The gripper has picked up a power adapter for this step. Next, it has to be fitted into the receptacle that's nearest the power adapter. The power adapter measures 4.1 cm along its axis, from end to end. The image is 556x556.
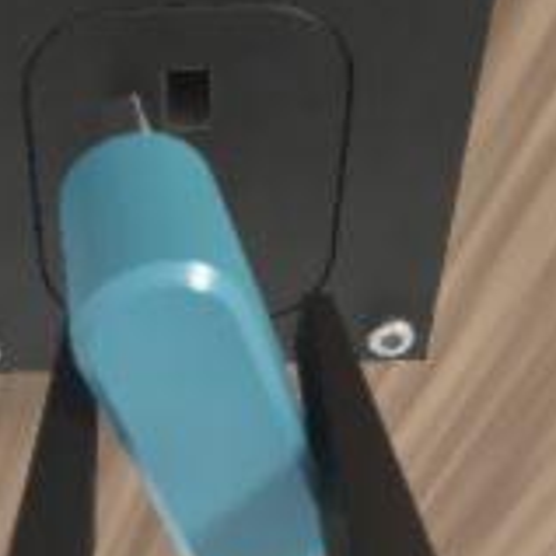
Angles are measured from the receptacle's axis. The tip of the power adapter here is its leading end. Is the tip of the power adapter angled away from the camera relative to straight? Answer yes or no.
yes

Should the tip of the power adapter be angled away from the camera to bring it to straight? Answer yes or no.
no

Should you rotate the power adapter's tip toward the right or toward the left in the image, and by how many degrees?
Toward the right, 5°

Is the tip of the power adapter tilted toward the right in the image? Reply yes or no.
no

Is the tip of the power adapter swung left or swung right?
It's swung left.

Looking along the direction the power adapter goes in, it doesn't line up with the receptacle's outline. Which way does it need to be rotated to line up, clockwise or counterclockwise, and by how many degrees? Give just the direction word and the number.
clockwise 19

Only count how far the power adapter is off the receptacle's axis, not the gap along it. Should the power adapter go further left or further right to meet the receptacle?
right

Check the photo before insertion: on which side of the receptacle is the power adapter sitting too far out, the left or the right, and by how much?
The left, 3.1 mm

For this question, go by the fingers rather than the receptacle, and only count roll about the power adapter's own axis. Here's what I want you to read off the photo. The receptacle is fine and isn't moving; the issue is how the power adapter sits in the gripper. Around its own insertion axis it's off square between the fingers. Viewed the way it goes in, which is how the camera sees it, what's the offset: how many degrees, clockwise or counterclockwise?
22 degrees counterclockwise
